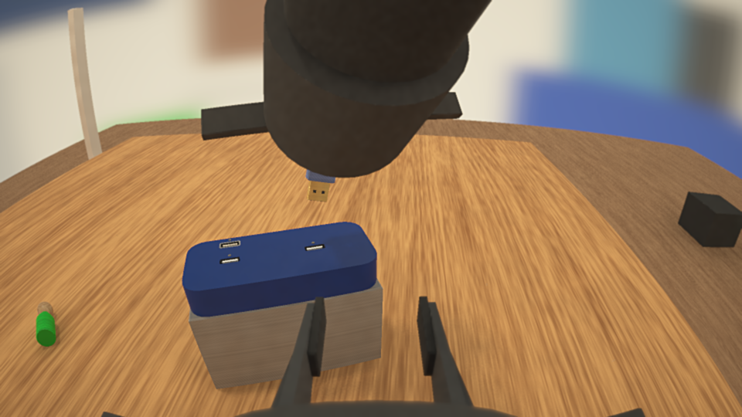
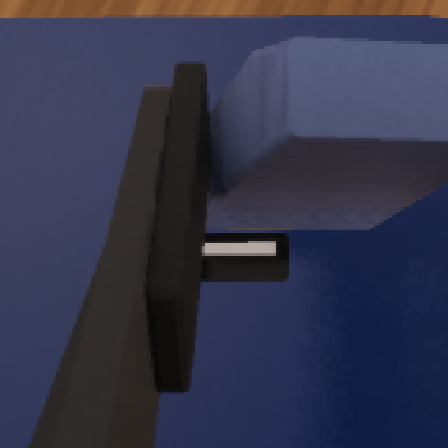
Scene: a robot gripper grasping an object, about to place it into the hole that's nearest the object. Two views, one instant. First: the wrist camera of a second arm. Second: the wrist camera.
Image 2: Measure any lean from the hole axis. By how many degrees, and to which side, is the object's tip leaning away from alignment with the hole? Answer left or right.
14 degrees, left
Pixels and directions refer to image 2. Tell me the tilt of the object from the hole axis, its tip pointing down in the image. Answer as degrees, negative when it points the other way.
9
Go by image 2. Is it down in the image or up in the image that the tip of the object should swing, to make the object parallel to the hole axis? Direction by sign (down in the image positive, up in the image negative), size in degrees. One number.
-9
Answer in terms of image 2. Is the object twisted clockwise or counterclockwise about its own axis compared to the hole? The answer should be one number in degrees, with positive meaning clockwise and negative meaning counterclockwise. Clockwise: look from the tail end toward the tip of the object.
0
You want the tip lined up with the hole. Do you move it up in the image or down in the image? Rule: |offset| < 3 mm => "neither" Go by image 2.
down
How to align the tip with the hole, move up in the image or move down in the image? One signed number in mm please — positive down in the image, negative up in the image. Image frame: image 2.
5.0
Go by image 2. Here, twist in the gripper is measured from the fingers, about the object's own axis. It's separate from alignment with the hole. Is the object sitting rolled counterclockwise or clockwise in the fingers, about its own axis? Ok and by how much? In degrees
counterclockwise, 1 degree
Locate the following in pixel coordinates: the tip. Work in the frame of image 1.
(316, 200)
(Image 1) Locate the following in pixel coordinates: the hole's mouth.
(314, 247)
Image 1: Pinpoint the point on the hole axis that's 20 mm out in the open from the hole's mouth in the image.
(312, 218)
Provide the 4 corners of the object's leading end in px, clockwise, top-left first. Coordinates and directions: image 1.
(306, 198), (325, 200), (327, 202), (307, 200)
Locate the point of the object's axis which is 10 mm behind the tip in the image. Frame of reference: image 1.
(319, 183)
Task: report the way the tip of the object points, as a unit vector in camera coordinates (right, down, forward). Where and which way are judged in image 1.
[-0.20, 0.95, 0.23]
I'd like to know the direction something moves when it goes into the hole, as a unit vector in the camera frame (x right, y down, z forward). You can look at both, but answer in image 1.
[-0.01, 0.89, 0.45]
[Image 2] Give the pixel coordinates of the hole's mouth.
(234, 257)
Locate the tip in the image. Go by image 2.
(254, 206)
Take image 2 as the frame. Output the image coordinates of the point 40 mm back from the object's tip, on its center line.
(366, 106)
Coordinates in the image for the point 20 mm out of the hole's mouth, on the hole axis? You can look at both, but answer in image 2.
(220, 260)
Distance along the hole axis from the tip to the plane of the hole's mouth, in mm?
29.5 mm
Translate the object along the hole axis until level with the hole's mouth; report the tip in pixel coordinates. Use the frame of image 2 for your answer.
(268, 211)
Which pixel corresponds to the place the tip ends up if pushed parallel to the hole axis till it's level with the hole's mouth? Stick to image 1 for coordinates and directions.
(319, 242)
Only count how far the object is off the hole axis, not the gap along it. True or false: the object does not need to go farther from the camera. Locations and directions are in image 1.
True
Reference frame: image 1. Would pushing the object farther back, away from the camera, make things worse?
Yes
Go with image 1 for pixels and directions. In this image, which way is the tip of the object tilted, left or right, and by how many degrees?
Left, 13 degrees
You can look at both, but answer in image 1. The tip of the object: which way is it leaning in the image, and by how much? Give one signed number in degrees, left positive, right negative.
13°
